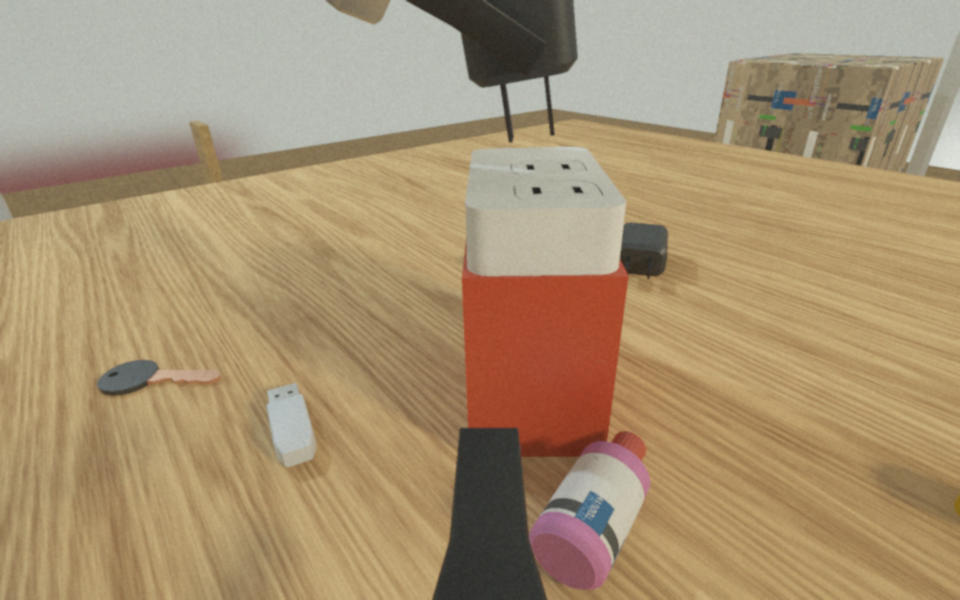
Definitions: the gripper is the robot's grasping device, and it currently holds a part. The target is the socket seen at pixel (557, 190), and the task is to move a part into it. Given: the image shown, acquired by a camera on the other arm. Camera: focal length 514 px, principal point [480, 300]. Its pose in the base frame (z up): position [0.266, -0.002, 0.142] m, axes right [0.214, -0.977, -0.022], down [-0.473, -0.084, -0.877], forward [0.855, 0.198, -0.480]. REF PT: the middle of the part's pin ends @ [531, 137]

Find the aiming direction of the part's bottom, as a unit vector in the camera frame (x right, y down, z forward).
[0.18, 0.84, 0.50]
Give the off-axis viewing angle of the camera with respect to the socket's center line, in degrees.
73 degrees
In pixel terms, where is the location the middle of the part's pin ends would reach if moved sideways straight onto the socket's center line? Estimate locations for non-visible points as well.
[559, 140]
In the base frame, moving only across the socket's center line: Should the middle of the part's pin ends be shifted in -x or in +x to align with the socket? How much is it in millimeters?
-x, 5 mm
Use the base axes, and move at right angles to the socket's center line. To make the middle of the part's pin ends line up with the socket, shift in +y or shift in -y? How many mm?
-y, 9 mm
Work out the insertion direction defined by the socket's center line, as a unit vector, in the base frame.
[0.00, 0.00, -1.00]
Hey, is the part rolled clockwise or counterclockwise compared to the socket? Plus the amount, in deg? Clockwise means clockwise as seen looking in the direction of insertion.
clockwise, 5 degrees
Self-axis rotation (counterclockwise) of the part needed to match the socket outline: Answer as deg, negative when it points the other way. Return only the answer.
5
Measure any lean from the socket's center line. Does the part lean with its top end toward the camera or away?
toward
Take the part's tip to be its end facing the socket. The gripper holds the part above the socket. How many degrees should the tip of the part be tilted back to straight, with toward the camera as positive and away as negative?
+3°
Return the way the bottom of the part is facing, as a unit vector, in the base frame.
[0.07, -0.15, -0.99]
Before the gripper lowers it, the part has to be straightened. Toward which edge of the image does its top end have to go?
Right
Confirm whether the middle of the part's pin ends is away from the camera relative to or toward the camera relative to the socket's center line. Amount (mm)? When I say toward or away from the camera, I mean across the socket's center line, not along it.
away, 6 mm
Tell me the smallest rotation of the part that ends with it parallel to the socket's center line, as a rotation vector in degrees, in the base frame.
[8, 4, 0]
